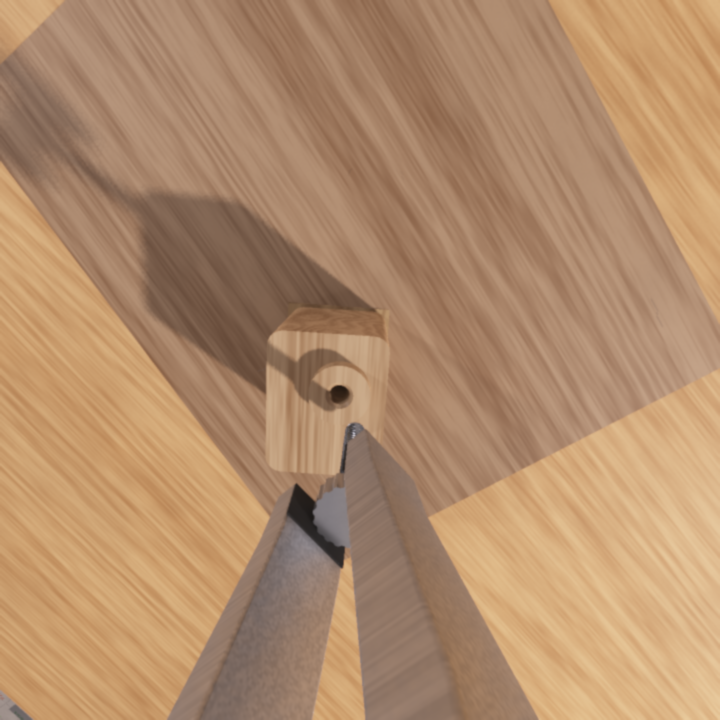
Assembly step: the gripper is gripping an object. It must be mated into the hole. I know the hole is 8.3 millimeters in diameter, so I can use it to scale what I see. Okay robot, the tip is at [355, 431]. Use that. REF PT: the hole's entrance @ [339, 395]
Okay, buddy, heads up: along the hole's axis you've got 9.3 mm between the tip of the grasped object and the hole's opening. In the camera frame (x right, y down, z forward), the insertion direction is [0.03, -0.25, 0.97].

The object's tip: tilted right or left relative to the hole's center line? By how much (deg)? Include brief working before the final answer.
Tip at [355, 431]
10 mm back along its center line: [354, 442]
If it were straight, that would be at [354, 442]
The difference has a component of 0.0 px right
At about 2.73 px/mm, that's 0.0 / 2.73 = 0.0 mm
Its tail end leans asin(0.0 / 10) = 0° that way
Final answer: 0°
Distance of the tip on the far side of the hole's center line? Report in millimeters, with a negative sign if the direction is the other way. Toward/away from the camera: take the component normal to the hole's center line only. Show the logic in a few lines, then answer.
Tip at [355, 431], hole at [339, 395]
Gap along the axis ≈ 9.3 mm
Pushed straight in, it lands at [355, 421]
Its miss has a component of 23.3 px farther from the camera
Scale that way ≈ 2.33 px/mm
Offset = 23.3 / 2.33 = 10.0 mm
Final answer: 10.0
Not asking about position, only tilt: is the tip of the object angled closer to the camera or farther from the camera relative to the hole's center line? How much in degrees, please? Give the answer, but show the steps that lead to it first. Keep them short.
Tip at [355, 431]
10 mm back along its center line: [354, 442]
If it were straight, that would be at [354, 442]
The difference has a component of 0.0 px closer to the camera
At about 2.51 px/mm, that's 0.0 / 2.51 = 0.0 mm
Its tail end leans asin(0.0 / 10) = 0° that way
Final answer: 0°
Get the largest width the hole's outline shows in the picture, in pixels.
21 px
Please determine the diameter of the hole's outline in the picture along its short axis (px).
19 px
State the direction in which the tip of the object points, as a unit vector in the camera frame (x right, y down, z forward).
[0.03, -0.25, 0.97]
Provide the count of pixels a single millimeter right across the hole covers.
2.5
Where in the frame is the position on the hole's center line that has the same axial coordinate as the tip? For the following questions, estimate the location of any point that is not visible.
[337, 404]
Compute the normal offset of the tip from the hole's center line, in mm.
12.8 mm
